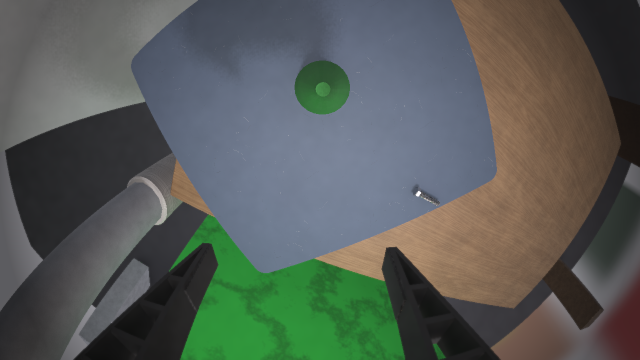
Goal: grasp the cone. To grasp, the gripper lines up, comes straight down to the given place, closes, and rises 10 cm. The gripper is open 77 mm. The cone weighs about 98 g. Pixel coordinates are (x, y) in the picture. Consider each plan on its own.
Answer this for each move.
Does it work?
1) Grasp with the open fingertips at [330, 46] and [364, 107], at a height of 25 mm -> No.
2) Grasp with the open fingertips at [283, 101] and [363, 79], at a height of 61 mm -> Yes.
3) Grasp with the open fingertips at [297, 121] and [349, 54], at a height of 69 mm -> Yes.
